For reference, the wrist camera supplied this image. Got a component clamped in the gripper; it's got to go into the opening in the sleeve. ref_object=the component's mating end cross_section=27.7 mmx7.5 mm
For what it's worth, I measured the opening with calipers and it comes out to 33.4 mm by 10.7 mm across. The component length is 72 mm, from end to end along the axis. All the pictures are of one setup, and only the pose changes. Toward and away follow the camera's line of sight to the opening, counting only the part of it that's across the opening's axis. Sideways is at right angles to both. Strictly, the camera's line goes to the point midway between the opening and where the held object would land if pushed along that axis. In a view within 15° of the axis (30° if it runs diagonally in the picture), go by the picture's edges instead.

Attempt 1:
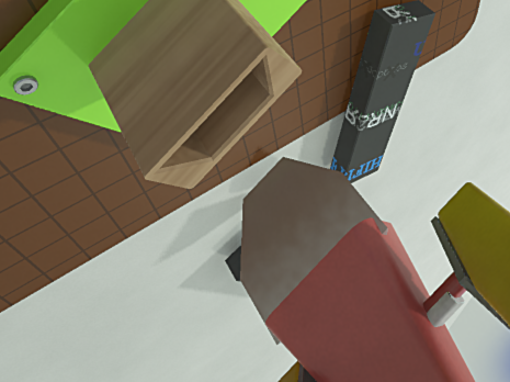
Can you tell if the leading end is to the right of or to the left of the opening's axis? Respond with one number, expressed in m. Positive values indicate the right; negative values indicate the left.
0.0000

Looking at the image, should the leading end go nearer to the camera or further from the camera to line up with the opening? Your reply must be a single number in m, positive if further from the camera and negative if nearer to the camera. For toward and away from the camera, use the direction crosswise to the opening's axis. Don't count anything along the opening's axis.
0.0000

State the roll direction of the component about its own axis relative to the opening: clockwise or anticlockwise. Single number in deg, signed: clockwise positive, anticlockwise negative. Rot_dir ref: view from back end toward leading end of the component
0

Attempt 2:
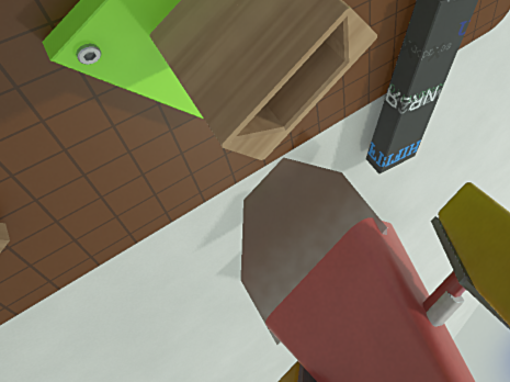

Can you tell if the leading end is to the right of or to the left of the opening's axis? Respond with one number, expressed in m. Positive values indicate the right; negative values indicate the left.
-0.0175

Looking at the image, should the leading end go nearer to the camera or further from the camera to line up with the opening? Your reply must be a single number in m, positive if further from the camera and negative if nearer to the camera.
-0.0052

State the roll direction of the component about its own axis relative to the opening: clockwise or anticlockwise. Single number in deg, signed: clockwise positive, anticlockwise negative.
1

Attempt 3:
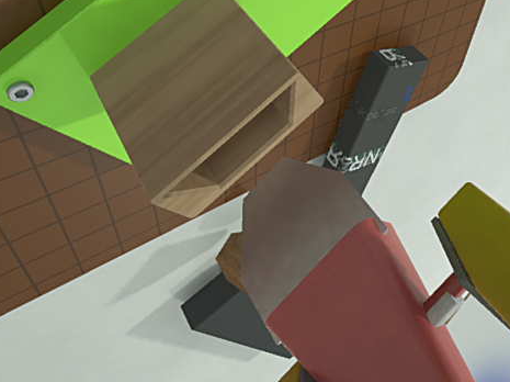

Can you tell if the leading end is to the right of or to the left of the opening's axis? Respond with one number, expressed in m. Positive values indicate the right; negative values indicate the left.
0.0002

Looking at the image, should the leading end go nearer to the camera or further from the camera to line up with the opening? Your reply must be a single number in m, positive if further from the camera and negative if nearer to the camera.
-0.0010

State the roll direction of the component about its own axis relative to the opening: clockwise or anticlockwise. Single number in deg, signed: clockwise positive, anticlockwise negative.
-9

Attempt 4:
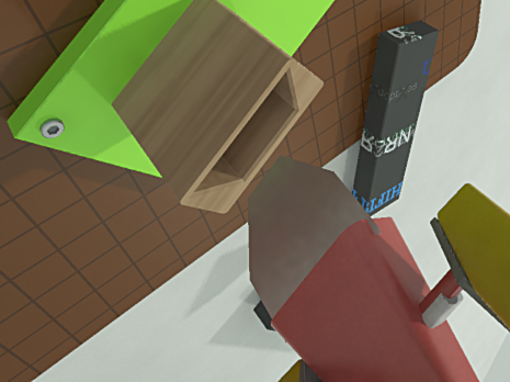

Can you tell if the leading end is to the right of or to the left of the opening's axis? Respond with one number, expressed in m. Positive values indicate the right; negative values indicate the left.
-0.0035

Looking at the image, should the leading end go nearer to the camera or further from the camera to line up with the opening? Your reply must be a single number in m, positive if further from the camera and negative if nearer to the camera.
0.0034

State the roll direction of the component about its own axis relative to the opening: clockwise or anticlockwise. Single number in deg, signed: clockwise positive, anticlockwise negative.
-11

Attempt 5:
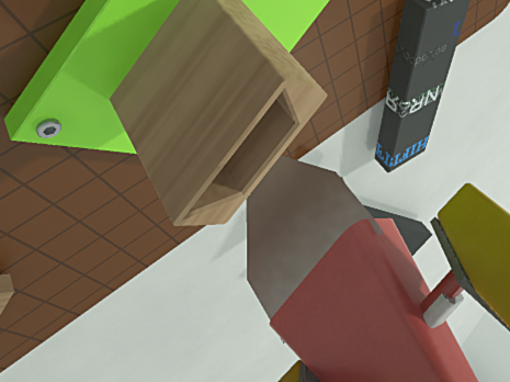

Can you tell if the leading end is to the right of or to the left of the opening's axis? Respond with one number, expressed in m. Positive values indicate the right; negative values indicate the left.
0.0003

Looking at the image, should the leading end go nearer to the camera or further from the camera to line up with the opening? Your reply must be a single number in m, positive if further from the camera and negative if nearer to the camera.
-0.0005

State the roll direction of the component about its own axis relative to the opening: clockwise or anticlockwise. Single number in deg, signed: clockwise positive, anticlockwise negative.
0

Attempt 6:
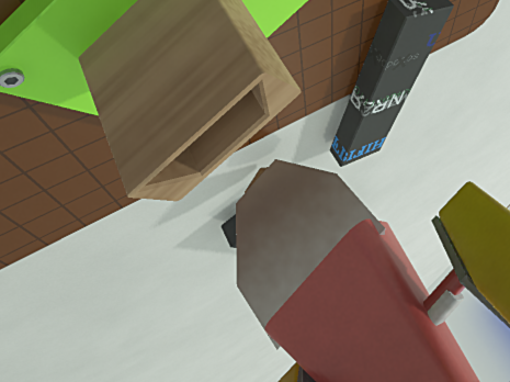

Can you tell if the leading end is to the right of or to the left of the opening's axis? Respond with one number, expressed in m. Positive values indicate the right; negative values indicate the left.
0.0038

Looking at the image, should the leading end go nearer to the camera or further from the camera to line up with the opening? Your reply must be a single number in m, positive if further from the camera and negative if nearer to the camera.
-0.0006

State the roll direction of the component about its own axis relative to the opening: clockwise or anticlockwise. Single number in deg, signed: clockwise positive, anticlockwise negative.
2

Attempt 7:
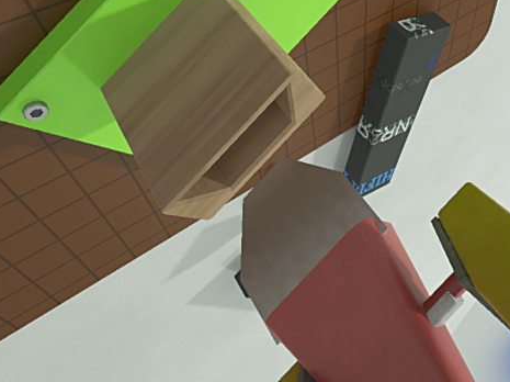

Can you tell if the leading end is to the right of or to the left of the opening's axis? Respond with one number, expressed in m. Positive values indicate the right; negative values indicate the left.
0.0000

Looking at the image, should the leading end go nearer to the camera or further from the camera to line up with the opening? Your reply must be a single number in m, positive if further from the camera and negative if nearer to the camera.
0.0001

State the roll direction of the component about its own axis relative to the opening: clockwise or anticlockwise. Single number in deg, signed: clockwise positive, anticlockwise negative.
0

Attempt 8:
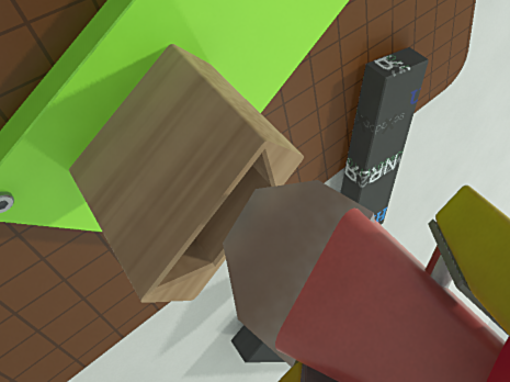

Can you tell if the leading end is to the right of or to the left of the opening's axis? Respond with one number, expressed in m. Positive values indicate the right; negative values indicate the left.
0.0032

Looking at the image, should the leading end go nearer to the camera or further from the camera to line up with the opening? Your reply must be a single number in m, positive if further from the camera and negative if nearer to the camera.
0.0012

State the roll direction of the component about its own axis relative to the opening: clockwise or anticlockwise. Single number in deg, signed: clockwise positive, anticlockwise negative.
6
